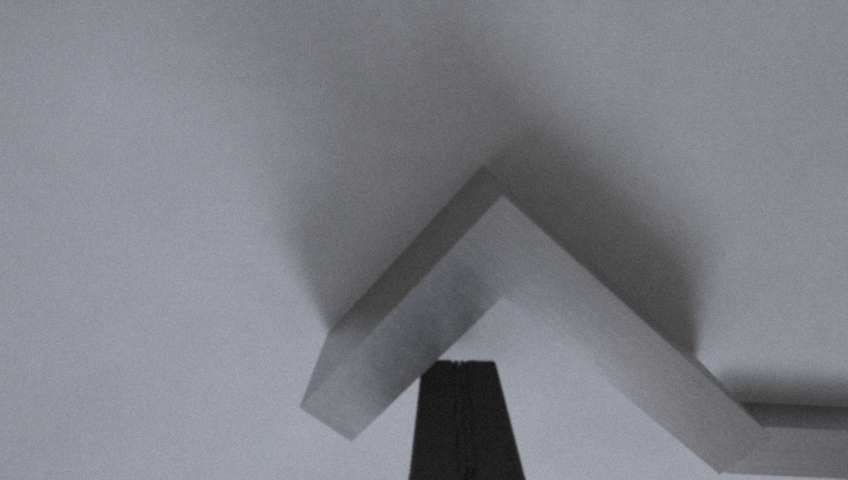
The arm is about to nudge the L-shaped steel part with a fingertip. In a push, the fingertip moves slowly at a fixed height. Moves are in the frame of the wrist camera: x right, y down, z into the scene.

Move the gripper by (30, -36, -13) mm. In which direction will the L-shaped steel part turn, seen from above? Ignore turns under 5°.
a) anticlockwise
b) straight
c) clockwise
b

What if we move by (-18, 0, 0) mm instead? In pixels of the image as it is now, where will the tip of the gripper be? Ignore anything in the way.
(385, 387)

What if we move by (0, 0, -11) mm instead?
(460, 403)

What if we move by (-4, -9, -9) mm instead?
(443, 363)

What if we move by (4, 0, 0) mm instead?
(471, 387)

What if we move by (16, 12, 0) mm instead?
(520, 433)
